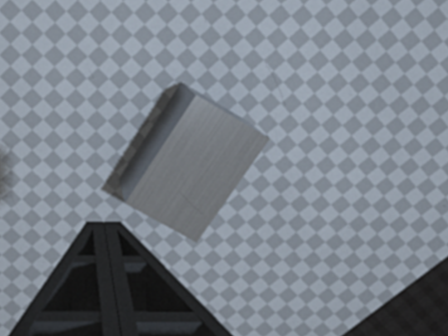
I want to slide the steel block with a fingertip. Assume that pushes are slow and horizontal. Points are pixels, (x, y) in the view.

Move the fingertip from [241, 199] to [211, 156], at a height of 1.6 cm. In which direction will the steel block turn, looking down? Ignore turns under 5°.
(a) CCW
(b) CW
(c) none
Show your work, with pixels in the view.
In the view, it goes mostly up.
The center of mass is at [188, 160].
The push's line passes right of the center of mass.
Pushing up, right of the center of mass, turns it counterclockwise.
Answer: a
